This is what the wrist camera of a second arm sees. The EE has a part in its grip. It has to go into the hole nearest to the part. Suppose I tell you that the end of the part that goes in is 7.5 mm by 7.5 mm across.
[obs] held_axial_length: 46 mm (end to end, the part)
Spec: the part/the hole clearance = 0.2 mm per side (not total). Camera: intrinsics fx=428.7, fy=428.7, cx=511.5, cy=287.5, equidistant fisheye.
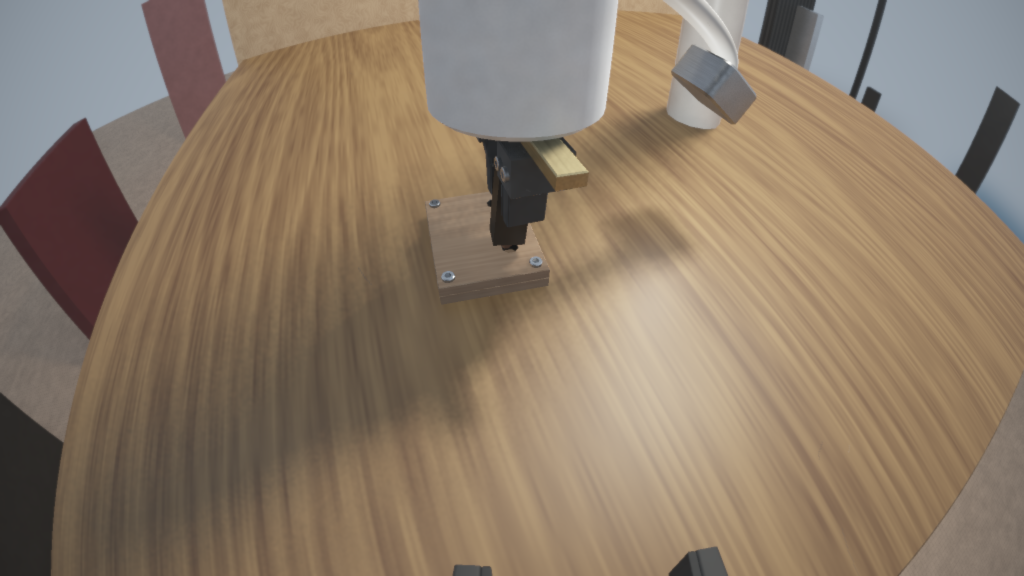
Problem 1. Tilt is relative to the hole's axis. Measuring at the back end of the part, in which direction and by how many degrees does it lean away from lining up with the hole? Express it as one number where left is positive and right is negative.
-5°

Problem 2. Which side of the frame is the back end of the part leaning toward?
Right

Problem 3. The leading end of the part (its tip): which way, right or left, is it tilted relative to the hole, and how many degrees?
Left, 5°

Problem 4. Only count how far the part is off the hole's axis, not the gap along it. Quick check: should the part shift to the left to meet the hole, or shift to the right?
It should shift to the right.

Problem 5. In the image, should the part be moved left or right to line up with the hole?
Right
